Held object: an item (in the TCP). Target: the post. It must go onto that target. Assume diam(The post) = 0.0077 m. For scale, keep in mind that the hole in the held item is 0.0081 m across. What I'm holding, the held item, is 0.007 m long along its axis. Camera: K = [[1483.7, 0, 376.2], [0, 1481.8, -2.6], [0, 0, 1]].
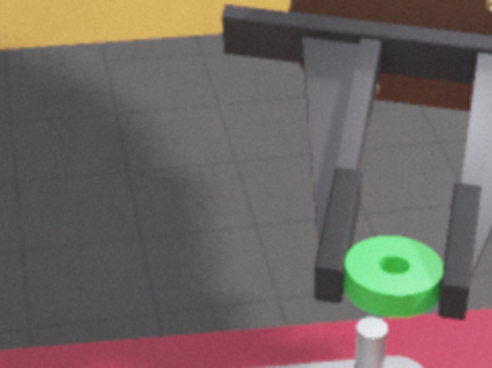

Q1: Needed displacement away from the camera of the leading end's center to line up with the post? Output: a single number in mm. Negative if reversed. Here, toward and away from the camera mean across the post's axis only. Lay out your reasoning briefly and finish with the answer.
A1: Leading end at (392, 288), post at (372, 327)
Gap along the axis ≈ 11.5 mm
Pushed straight on, it lands at (389, 323)
Its miss has a component of 5.2 px further from the camera
Scale that way ≈ 2.6 px/mm
Offset = 5.2 / 2.6 = 2.0 mm
So: -2.0
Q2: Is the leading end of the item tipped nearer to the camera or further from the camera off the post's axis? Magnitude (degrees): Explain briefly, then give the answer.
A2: If it were straight, the item would be seen about 51° from end-on
It's seen about 54° from end-on
Its top leans 54 - 51 = 3° further from the camera, so its leading end points nearer to the camera
So: nearer, 3°
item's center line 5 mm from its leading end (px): (393, 272)
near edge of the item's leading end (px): (389, 318)
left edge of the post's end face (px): (357, 326)
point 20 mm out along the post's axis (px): (377, 265)
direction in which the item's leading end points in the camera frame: [-0.07, 0.90, 0.43]
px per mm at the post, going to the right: 3.9
